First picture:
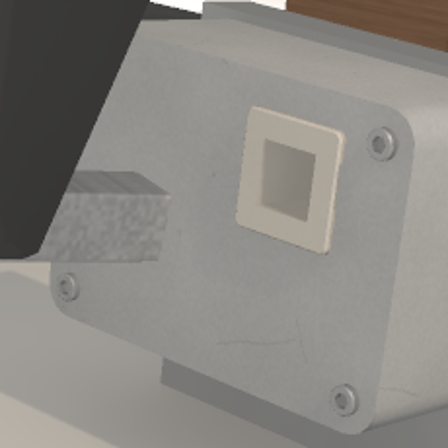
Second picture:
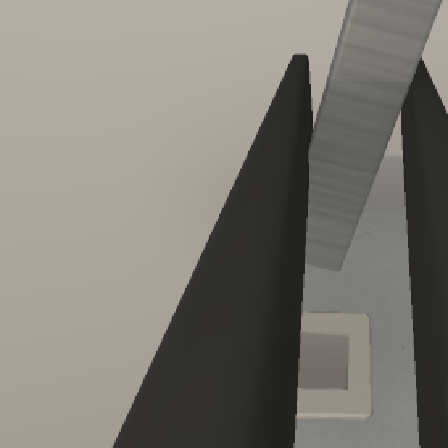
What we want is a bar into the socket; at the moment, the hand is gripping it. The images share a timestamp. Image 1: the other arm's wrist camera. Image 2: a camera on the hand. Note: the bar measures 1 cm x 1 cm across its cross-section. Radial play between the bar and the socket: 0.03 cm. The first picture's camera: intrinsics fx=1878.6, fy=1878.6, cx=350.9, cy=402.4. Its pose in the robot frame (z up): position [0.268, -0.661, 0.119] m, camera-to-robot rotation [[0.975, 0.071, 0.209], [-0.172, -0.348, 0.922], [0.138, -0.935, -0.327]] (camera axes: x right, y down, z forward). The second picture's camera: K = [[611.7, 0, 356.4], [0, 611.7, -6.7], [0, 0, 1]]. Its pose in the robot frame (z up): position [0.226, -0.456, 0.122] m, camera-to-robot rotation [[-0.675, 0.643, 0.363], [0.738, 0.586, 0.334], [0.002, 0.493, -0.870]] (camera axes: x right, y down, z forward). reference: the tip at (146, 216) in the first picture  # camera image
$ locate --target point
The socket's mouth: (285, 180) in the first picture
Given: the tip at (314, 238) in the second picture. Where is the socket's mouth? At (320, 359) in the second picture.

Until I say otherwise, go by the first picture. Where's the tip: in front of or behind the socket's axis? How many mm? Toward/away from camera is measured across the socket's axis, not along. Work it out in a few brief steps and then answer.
The first picture: tip at (146, 216), socket at (285, 180)
The second picture: tip at (314, 238), socket at (320, 359)
Let g be the gap along the axis, d the offset away from the first picture's camera, and s the offset downward in the first picture
s ≈ 2.6 mm
In the first picture it looks 20.0 mm out along the axis: 0.67 g + 0.75 d - 0.01 s = 20.0
In the second picture it looks -1.3 mm across the axis (right is positive): 0.95 d - 0.31 s = -1.3
Solving: g = 30.5 mm, d = -0.5 mm
Final answer: In front, 0.5 mm
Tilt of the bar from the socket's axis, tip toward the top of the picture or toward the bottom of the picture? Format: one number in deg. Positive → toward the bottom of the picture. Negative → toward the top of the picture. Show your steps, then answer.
Tip at (146, 216)
10 mm back along its center line: (85, 215)
If it were straight, that would be at (93, 223)
The difference has a component of 8.7 px toward the top of the picture
At about 7.37 px/mm, that's 8.7 / 7.37 = 1.2 mm
Its rear end leans asin(1.2 / 10) = 7° that way, so its tip points toward the bottom of the picture
Final answer: 7
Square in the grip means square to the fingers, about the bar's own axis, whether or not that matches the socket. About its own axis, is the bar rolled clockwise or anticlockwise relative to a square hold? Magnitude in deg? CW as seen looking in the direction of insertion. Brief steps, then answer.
Across its tip, its midline runs from (139, 249) to (153, 182)
Square in the fingers, that would run from (141, 250) to (151, 181)
So it's rolled about 6° clockwise
Final answer: Clockwise, 6 degrees
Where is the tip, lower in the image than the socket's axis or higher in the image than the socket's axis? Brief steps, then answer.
Tip at (146, 216), socket at (285, 180)
Gap along the axis ≈ 30.7 mm
Pushed straight in, it lands at (290, 197)
Its miss has a component of 17.5 px toward the bottom of the picture
Scale that way ≈ 6.6 px/mm
Offset = 17.5 / 6.6 = 2.7 mm
Final answer: Lower
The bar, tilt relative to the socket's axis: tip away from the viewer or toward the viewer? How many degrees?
Toward, 9 degrees
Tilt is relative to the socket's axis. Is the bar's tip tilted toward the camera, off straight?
Yes.
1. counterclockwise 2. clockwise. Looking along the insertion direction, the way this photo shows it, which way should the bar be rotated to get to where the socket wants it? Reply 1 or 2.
1
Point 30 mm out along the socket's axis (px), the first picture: (144, 197)
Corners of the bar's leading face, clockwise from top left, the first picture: (134, 170), (172, 195), (157, 263), (120, 236)
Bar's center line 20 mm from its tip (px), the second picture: (341, 156)
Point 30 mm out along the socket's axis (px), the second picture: (322, 253)
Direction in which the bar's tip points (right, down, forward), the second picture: [-0.23, 0.82, 0.53]
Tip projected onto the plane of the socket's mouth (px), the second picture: (313, 346)
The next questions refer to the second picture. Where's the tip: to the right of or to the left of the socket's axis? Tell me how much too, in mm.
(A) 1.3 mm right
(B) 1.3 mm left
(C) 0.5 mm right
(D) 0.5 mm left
B
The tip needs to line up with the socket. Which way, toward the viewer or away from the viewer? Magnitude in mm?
Toward, 2.4 mm
